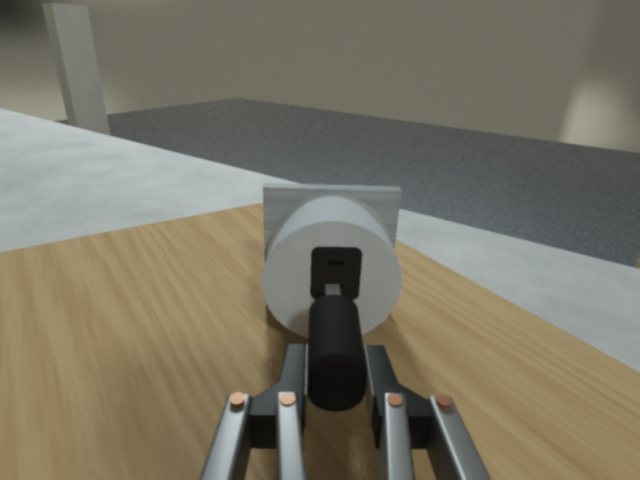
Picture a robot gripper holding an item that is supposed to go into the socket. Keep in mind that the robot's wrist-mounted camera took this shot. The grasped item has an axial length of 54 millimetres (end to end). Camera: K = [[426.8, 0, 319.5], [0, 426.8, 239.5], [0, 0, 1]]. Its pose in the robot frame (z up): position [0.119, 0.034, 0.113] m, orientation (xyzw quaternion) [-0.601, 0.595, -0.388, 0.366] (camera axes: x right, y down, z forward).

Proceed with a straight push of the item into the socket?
No. Move the item 2.5 mm right and 3.7 mm towards the camera. Then slide it straight in.
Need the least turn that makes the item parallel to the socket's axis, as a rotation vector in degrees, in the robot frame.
[0, 2, 0]
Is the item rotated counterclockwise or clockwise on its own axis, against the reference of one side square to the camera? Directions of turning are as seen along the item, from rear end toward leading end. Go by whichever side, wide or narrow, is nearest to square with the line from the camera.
Clockwise
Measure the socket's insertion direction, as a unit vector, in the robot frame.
[1.00, 0.00, 0.00]
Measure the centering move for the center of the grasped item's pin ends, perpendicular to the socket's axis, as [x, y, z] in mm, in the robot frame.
[0.0, -2.1, 4.0]
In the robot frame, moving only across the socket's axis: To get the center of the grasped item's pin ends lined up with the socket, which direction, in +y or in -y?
-y
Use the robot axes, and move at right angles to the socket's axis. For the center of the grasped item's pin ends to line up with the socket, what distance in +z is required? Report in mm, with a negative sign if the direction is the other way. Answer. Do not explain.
4.0
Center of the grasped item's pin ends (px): [331, 296]
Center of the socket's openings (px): [335, 274]
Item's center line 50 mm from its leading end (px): [336, 377]
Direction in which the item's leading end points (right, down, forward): [-0.01, -0.46, 0.89]
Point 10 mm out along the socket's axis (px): [336, 285]
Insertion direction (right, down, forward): [-0.01, -0.43, 0.90]
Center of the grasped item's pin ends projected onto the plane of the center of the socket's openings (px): [331, 281]
